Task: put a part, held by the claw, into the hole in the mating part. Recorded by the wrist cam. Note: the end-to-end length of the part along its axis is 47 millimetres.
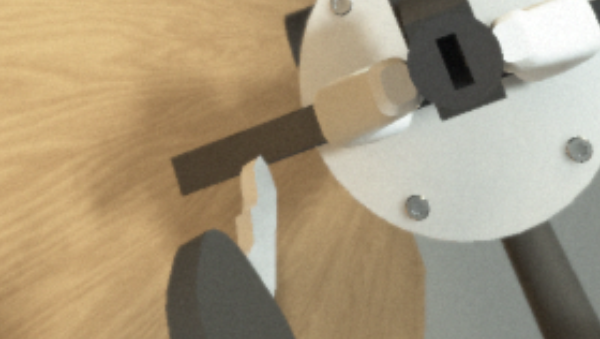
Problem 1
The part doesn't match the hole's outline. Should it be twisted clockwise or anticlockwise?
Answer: clockwise

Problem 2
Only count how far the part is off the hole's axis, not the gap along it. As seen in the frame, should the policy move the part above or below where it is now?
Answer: Above

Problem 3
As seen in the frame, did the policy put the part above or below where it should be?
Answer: Below

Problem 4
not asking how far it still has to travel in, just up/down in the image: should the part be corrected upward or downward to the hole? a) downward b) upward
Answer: b

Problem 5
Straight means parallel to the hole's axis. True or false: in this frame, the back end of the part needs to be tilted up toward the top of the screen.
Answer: True

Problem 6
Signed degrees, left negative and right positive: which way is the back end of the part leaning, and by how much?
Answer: +6°

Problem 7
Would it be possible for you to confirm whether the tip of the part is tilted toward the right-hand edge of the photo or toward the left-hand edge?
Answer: It is tilted toward the left-hand edge.

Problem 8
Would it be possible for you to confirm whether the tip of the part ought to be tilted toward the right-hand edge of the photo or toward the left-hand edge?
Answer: It ought to be tilted toward the right-hand edge.

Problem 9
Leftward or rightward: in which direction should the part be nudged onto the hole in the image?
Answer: Rightward

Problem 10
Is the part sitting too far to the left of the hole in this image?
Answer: Yes

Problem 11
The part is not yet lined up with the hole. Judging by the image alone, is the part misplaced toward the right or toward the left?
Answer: Toward the left
